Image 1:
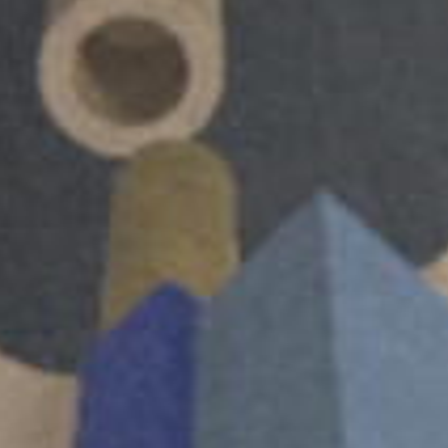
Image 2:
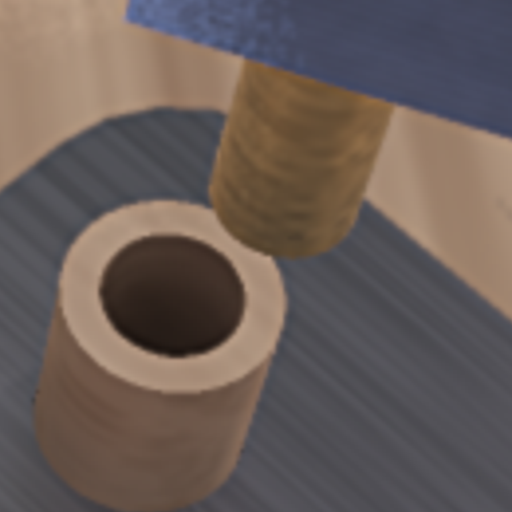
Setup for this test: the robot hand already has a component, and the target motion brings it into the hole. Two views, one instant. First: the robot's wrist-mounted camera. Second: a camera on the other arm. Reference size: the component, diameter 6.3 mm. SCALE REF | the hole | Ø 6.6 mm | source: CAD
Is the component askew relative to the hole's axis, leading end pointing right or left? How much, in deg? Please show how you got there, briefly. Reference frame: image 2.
Leading end at [284, 195]
10 mm back along its center line: [327, 56]
If it were straight, that would be at [329, 51]
The difference has a component of 0.1 px left
At about 25.74 px/mm, that's 0.1 / 25.74 = 0.0 mm
Its rear end leans asin(0.0 / 10) = 0° that way
Answer: 0 deg

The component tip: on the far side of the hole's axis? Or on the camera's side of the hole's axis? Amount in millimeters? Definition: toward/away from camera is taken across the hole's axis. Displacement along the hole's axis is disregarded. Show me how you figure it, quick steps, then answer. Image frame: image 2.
Image 2: leading end at [284, 195], hole at [172, 295]
Image 1: leading end at [174, 194], hole at [131, 71]
Let g be the gap along the axis, d the offset away from image 2's camera, and s the offset to the right in image 2
s ≈ 3.4 mm
In image 2 it looks 5.2 mm out along the axis: 0.55 g + 0.83 d - 0.02 s = 5.2
In image 1 it looks 6.1 mm out along the axis: 0.4 g - 0.73 d + 0.56 s = 6.1
Solving: g = 10.0 mm, d = -0.3 mm
Answer: 0.3 mm to the camera's side

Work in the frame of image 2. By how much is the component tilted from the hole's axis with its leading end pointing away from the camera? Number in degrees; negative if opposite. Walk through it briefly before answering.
If it were straight, the component would be seen about 36° from end-on
It's seen about 34° from end-on
Its rear end leans 36 - 34 = 2° towards the camera, so its leading end points away from the camera
Answer: 2
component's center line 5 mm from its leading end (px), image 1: [172, 242]
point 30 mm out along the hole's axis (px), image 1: [116, 354]
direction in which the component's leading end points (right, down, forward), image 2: [-0.02, 0.46, 0.89]
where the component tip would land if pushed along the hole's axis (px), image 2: [244, 320]
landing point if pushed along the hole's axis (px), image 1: [174, 112]

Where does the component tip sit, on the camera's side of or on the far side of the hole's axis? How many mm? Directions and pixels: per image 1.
2.4 mm to the far side

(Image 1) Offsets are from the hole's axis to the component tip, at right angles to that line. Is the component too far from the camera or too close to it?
Too far from the camera, by 2.4 mm.
